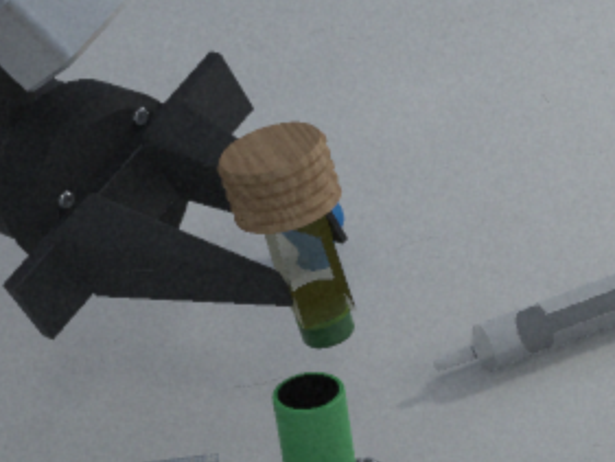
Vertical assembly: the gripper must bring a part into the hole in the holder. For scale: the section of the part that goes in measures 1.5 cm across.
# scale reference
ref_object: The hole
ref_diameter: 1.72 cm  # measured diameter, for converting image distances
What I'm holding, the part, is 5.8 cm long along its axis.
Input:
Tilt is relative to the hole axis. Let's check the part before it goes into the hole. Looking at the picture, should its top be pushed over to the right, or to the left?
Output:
Right
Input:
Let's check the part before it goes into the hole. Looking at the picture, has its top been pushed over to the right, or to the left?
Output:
Left
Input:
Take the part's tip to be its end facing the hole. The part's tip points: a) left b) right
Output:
b
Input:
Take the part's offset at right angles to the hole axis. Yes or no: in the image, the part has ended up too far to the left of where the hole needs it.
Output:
No
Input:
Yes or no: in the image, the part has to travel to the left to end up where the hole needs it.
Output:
Yes
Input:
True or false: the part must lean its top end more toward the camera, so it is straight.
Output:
True
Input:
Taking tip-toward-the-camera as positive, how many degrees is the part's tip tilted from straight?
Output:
2 degrees
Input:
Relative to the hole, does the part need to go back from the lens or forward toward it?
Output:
Forward toward the lens, 17.2 mm.
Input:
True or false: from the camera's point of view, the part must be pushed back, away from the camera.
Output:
False
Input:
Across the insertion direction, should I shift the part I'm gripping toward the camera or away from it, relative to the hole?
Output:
I should shift it toward the camera.
